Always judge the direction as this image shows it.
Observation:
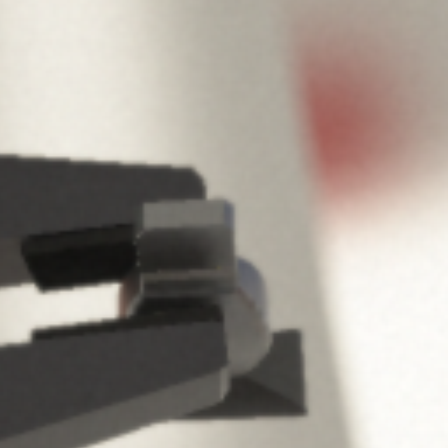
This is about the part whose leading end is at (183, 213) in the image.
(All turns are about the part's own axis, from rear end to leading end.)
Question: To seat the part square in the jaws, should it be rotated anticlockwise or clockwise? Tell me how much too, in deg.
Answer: anticlockwise, 5°
